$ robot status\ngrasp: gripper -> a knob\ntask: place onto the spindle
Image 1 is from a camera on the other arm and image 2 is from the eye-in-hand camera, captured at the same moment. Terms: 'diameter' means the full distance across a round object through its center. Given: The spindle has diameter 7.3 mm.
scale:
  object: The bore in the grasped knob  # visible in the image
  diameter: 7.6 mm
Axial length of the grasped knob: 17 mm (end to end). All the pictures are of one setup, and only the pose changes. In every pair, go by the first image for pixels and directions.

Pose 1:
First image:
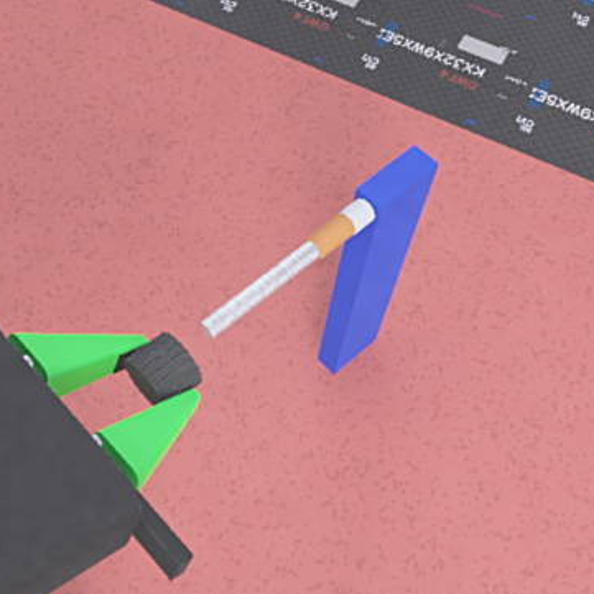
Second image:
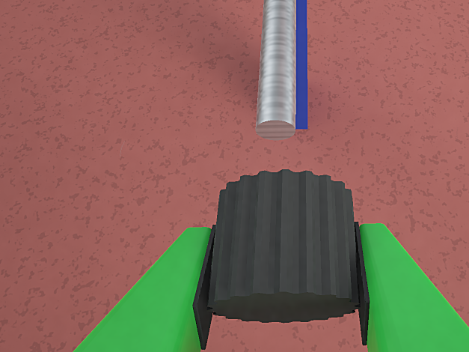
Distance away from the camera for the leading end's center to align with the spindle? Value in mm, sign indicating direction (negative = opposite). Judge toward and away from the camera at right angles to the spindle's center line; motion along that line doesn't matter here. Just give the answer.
0.5

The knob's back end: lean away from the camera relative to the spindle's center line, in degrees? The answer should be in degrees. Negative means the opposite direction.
-1

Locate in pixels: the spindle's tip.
[206, 331]

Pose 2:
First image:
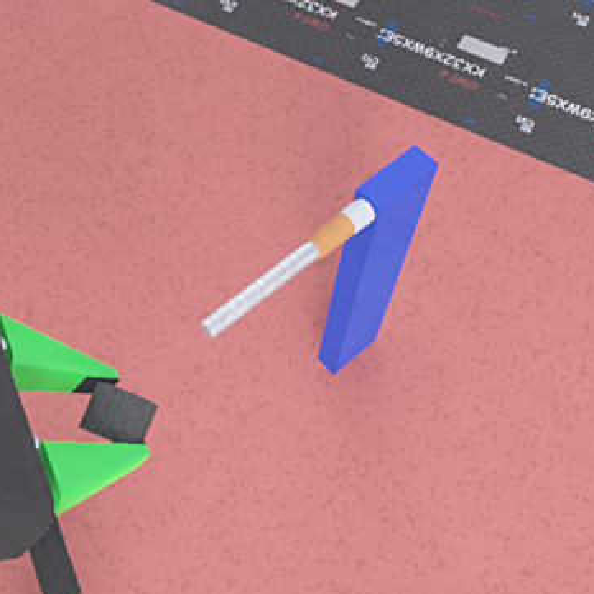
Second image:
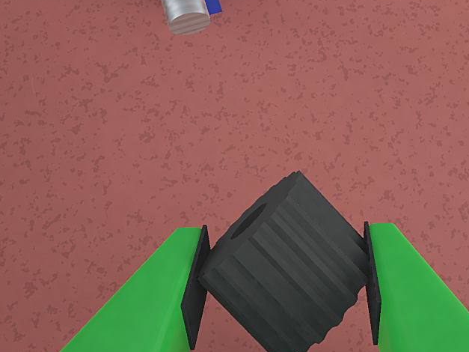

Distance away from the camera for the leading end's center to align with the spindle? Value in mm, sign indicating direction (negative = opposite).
-1.7

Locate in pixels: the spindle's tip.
[206, 331]

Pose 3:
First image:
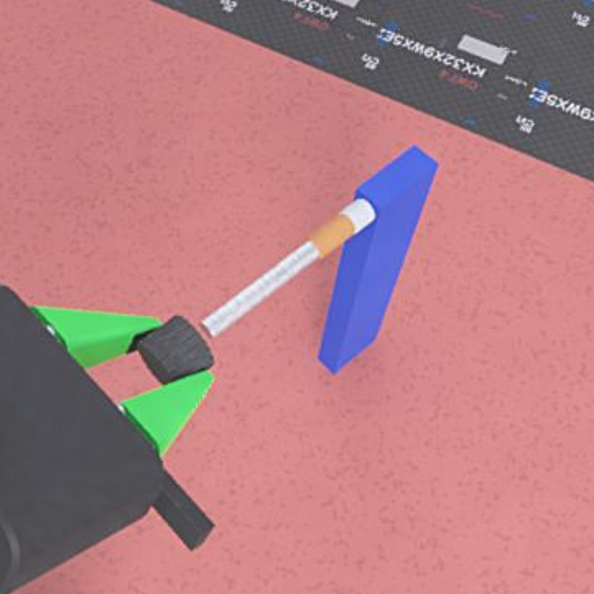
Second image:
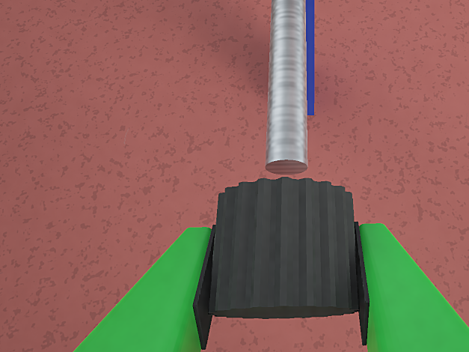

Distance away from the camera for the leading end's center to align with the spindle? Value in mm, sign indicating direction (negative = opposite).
0.0

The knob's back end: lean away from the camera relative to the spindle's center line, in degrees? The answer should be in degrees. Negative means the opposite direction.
0

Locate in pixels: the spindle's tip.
[206, 331]

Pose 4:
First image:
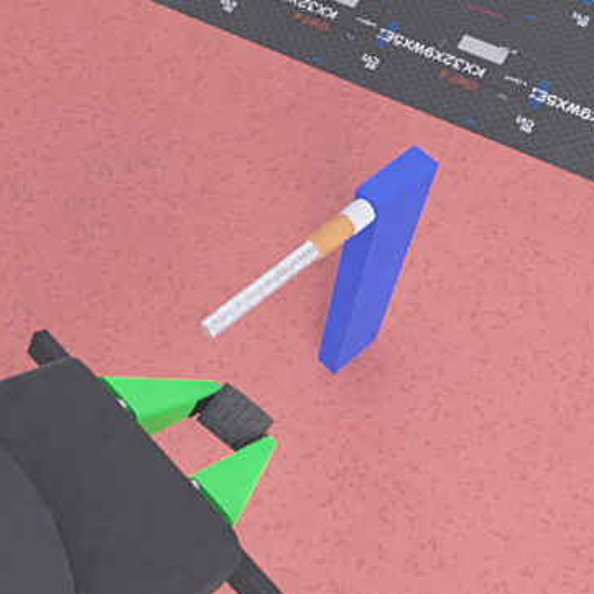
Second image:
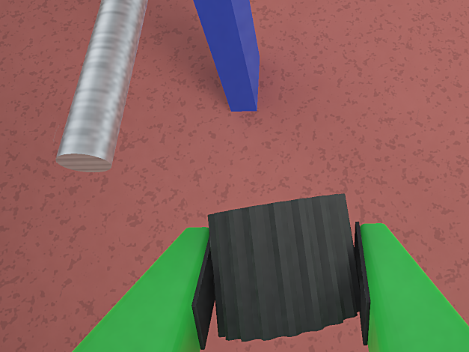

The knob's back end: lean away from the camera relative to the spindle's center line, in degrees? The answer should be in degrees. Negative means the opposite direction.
12

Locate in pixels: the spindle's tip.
[206, 331]
